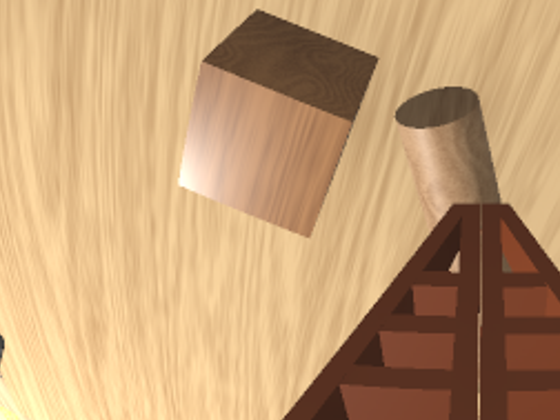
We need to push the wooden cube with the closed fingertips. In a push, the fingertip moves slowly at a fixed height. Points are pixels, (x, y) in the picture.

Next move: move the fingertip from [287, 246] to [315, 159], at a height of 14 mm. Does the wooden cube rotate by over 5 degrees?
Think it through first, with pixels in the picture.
In the picture, it goes mostly up.
The center of mass is at [279, 119]. Projected to the push's height, it's at [286, 108].
The push's line passes right of the center of mass.
Pushing up, right of the center of mass, turns it counterclockwise.
Answer: Yes
